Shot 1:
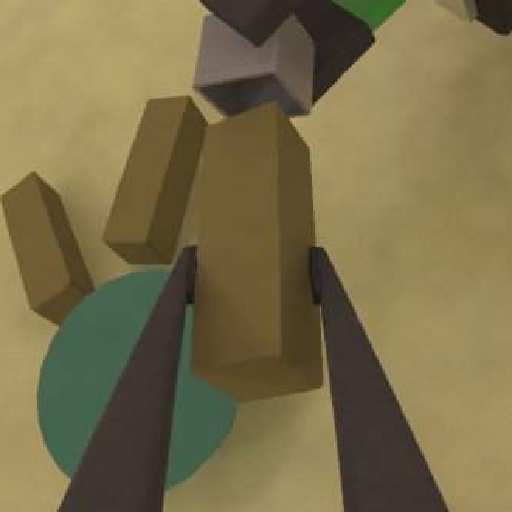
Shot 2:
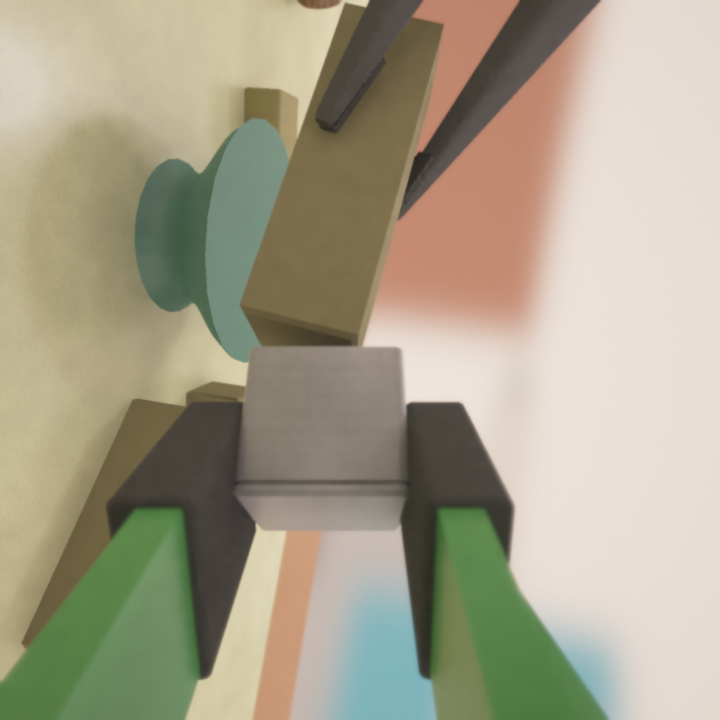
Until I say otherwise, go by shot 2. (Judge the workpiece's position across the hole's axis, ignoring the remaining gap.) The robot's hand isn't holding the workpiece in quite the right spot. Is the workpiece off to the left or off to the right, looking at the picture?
It's off to the left.

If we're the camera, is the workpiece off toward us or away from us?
away from us

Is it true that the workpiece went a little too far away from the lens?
Yes

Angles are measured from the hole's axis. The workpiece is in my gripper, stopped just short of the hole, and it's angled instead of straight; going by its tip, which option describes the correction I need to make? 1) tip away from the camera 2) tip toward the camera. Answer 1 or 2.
2

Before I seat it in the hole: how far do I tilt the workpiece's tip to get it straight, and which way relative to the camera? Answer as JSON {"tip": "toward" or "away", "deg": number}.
{"tip": "toward", "deg": 14}

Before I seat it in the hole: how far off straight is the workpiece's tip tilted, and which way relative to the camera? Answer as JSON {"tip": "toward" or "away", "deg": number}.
{"tip": "away", "deg": 14}

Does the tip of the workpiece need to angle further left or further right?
Further right

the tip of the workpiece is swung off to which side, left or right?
left

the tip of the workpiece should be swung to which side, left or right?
right
